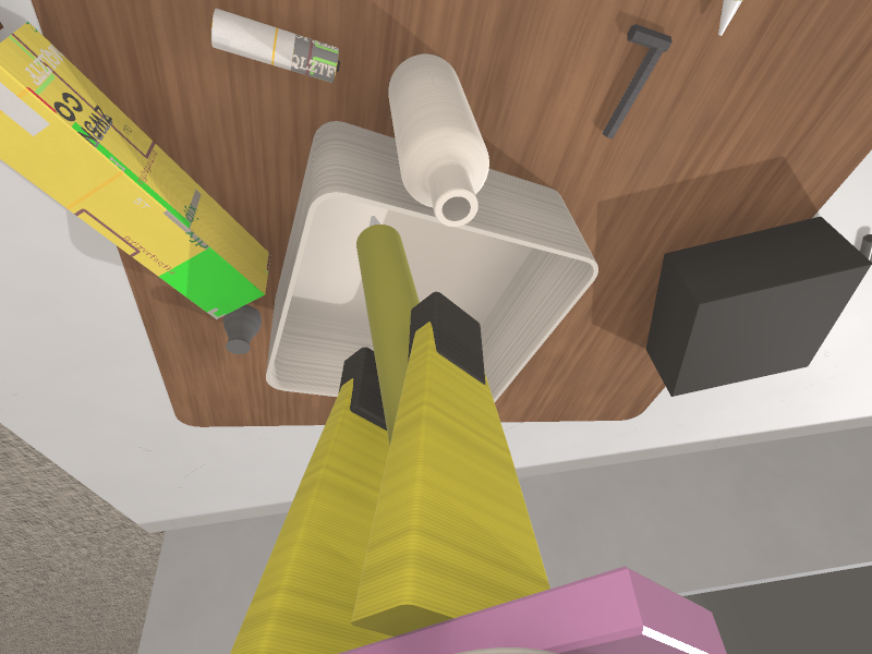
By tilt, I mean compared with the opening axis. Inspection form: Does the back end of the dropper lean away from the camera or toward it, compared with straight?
The back end leans 4° toward the camera.
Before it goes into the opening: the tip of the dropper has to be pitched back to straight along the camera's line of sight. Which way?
Toward the lens
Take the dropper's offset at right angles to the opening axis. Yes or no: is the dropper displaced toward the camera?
Yes
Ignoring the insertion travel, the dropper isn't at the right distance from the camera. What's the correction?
Move it farther from the camera.
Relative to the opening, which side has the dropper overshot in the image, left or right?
Left
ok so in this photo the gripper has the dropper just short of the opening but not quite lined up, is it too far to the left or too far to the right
too far to the left
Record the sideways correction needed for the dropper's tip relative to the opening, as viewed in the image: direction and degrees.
Right, 5°
